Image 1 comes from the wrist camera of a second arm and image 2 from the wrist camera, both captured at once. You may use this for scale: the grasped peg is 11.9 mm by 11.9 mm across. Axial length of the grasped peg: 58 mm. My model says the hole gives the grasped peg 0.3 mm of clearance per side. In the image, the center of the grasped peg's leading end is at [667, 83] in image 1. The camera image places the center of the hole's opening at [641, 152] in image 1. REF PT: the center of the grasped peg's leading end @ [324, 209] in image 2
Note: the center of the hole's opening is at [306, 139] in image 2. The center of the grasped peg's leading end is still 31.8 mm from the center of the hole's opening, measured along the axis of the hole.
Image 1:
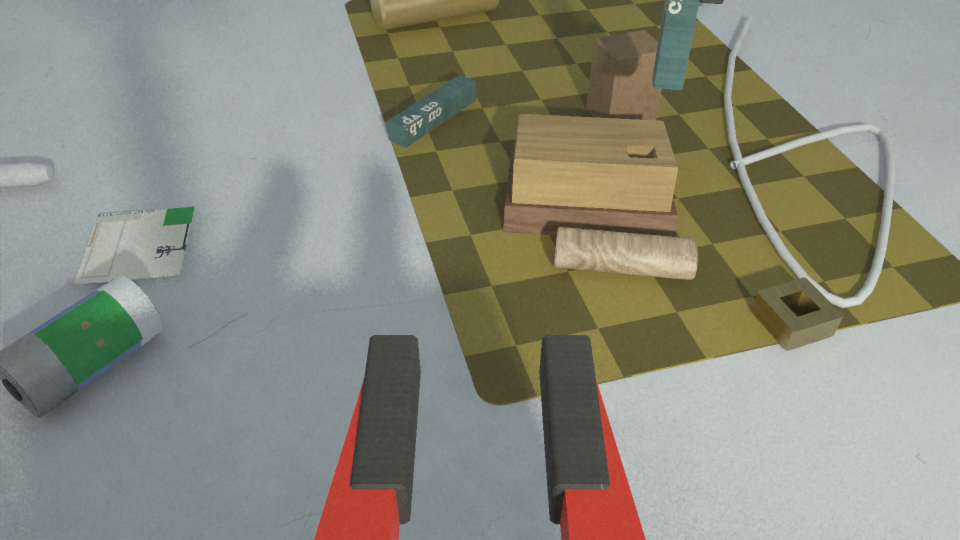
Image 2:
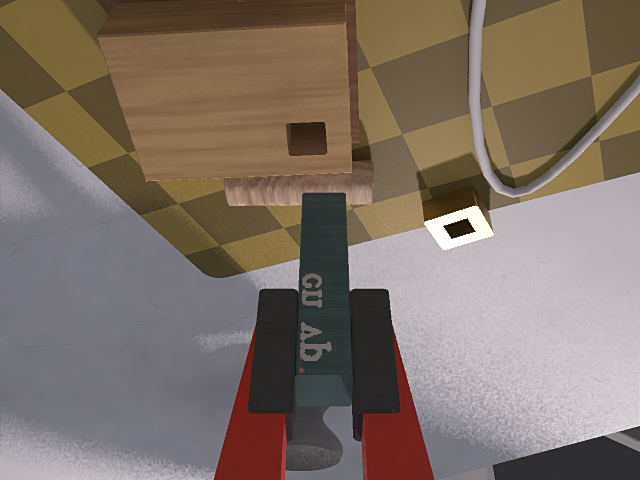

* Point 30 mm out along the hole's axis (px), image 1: [651, 86]
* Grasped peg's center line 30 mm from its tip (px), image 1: [680, 10]
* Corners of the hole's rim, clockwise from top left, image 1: [626, 145], [654, 146], [657, 158], [628, 157]
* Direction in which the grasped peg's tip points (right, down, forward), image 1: [-0.03, 0.83, 0.56]
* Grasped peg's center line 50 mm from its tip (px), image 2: [324, 359]
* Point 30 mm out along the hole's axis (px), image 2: [302, 201]
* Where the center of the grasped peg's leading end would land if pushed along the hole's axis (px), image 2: [325, 142]
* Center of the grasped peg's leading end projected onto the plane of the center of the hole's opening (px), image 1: [655, 154]
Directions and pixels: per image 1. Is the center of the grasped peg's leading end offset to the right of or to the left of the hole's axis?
Right
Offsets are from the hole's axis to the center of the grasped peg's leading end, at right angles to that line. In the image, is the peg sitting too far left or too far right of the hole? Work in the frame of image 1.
Right
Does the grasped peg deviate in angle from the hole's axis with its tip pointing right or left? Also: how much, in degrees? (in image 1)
Left, 0.9°
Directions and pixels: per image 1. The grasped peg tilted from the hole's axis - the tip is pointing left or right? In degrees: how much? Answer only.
Left, 0.9°
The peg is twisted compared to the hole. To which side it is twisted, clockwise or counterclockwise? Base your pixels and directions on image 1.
Clockwise
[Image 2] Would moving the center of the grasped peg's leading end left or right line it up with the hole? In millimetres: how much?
Left, 6 mm
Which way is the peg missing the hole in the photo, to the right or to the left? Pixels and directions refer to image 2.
It's missing it to the right.
